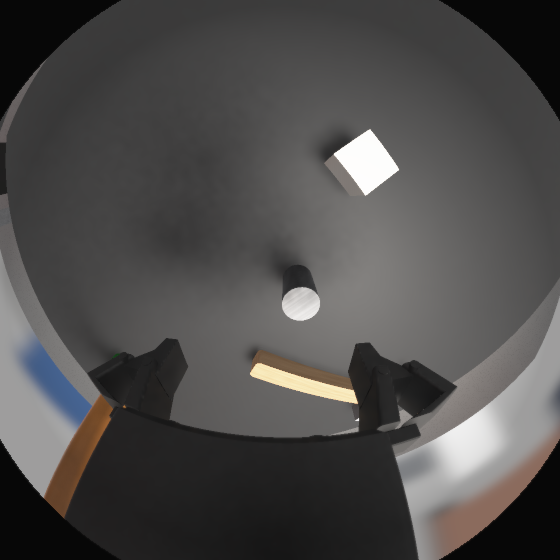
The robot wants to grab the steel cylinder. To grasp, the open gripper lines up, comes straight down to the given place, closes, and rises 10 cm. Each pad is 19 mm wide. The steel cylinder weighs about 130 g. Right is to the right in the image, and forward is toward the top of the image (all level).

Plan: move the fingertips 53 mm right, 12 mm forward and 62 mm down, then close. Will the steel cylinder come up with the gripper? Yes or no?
No
